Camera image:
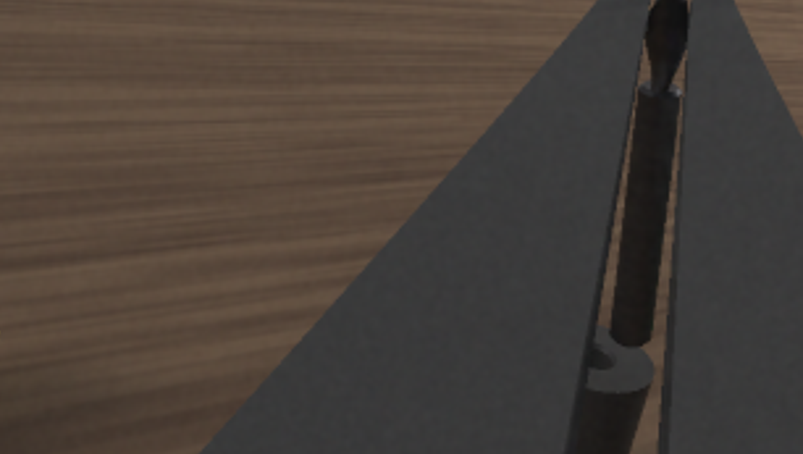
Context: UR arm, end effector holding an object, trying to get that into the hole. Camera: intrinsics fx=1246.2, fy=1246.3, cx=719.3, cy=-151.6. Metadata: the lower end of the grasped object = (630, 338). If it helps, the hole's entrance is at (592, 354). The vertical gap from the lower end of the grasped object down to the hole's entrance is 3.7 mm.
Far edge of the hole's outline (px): (595, 344)
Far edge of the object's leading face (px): (632, 329)
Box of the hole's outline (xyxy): [570, 342, 613, 367]
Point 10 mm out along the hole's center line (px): (617, 273)
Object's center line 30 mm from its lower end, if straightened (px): (707, 90)
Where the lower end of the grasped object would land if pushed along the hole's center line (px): (620, 368)
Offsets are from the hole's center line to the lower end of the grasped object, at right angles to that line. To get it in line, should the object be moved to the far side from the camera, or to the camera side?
To the far side from the camera, 1.0 mm.
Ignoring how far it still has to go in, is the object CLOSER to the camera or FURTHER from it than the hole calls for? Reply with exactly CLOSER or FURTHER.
CLOSER
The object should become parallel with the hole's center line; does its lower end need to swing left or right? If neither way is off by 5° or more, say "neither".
Left
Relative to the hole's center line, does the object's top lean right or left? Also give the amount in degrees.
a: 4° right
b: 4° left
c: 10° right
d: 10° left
d
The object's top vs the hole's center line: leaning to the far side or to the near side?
Near side
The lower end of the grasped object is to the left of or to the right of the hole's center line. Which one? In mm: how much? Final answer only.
Right, 3.6 mm
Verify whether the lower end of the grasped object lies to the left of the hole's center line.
No
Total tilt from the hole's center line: 11°
